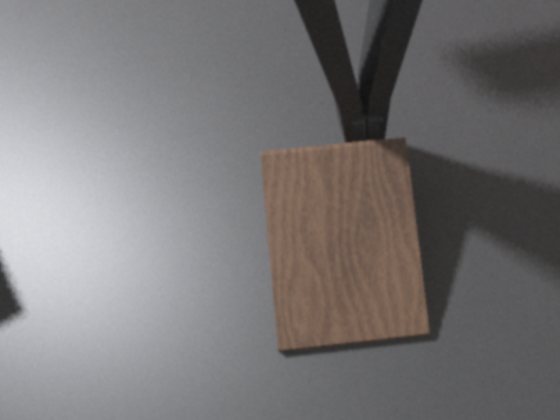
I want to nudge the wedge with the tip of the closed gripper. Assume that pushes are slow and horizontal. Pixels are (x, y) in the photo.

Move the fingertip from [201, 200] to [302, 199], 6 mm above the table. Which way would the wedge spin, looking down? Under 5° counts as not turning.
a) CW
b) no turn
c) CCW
a
